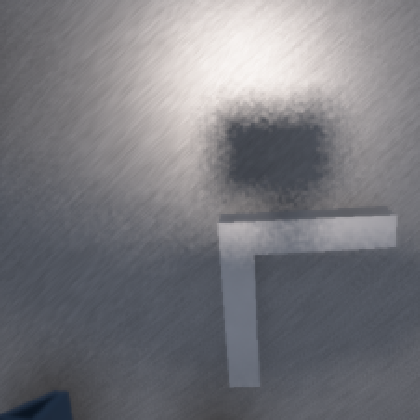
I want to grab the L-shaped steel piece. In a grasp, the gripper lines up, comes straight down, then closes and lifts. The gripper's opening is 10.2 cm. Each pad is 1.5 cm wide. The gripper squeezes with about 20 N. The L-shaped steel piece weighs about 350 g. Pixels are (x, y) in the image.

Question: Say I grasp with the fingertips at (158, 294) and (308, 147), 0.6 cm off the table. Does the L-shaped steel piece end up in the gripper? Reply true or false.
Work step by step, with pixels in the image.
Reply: Way in: clear.
The fingers overlap it by 1.3 cm from their tips.
They meet a corner or a slope.
That's too steep for friction to hold.
Answer: false
